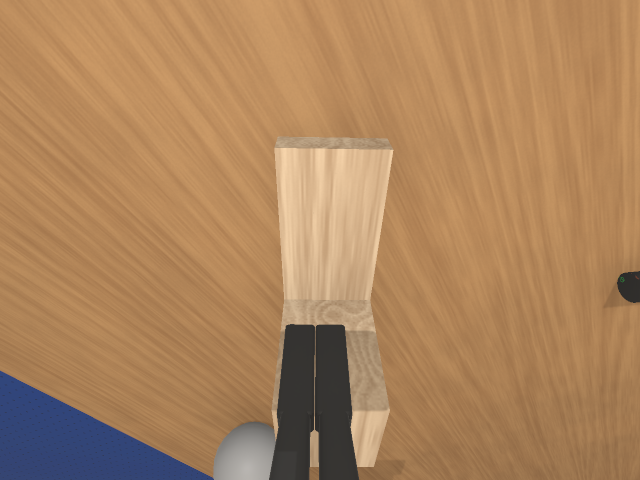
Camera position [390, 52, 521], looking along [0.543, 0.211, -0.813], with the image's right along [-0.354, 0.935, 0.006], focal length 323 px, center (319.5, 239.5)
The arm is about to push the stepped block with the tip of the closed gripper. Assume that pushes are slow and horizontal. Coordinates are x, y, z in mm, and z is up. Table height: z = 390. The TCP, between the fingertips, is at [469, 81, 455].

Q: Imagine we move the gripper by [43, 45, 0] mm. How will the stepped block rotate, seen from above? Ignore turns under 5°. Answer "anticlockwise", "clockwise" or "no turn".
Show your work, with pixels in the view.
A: The push goes from [315, 334] to [380, 419].
In the view, it goes mostly down.
The center of mass is at [327, 338]. Projected to the push's height, it's at [329, 413].
The push's line passes right of the center of mass.
Pushing down, right of the center of mass, turns it clockwise.
Answer: clockwise
